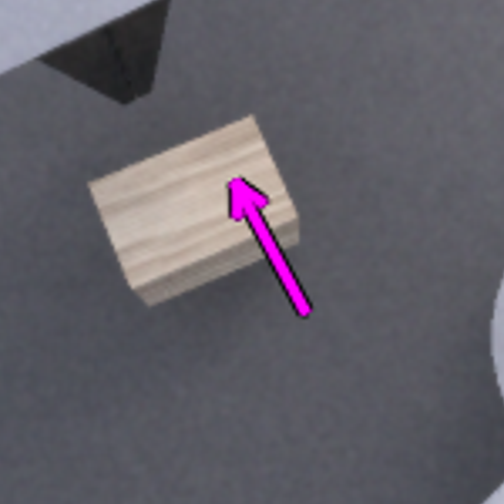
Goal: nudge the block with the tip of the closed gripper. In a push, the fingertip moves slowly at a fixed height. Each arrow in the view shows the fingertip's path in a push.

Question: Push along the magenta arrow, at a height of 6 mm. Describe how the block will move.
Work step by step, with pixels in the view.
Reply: The push goes from (304, 310) to (236, 184).
In the view, it goes mostly up.
The center of mass is at (199, 214). Projected to the push's height, it's at (202, 222).
The push's line passes right of the center of mass.
Pushing up, right of the center of mass, turns it counterclockwise.
Answer: It slides, and turns counterclockwise by about 35° (seen from above).
